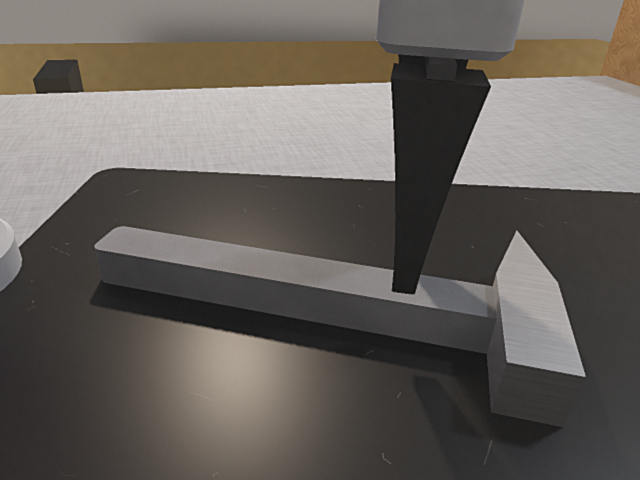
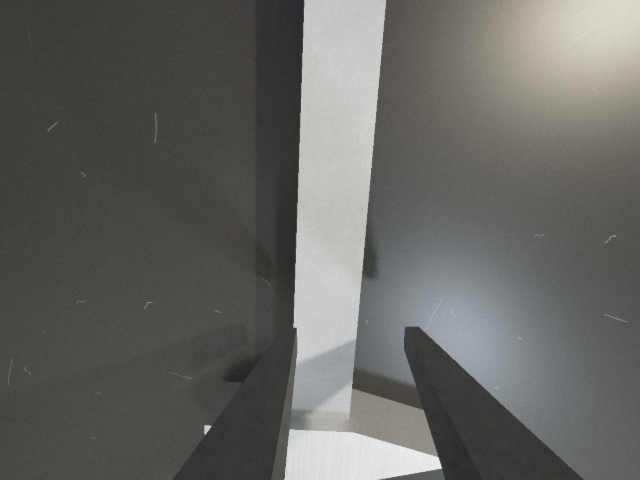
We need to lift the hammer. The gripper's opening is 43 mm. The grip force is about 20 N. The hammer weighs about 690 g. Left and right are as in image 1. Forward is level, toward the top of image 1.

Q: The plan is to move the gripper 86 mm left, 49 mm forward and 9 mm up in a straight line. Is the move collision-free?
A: Yes.
